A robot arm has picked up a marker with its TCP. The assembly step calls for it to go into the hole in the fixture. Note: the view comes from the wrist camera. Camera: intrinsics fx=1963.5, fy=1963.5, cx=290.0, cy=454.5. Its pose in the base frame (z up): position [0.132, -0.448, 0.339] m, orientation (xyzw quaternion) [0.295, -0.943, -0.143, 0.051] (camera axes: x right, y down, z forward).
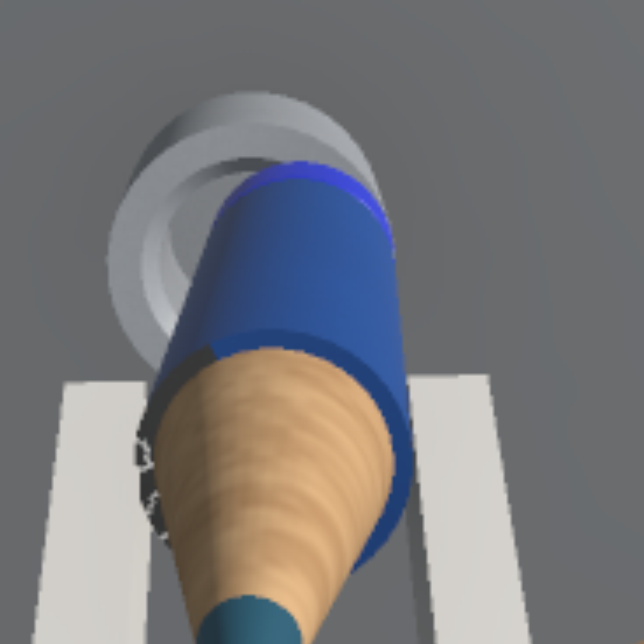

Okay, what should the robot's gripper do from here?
Swing the marker's tail end 2.5° to the right, pivoting on its leading end. Shift the marker 0.50 cm to the left and 0.30 cm toward the bottom of the picture. Then push it straight in.
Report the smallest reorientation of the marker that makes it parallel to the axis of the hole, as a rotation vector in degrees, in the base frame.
[2, -2, 0]
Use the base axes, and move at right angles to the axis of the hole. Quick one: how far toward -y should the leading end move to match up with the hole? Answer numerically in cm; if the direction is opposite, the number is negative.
-0.53
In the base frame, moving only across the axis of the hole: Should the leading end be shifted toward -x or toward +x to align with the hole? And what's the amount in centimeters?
0.24 cm +x
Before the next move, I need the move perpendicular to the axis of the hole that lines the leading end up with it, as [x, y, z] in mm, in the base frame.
[2.4, 5.3, 0.0]
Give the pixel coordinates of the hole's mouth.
(251, 267)
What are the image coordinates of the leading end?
(300, 252)
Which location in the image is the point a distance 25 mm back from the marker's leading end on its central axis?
(293, 309)
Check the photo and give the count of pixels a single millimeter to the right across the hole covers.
9.6
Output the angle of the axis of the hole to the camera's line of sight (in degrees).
12.0
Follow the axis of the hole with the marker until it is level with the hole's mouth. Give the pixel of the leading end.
(299, 239)
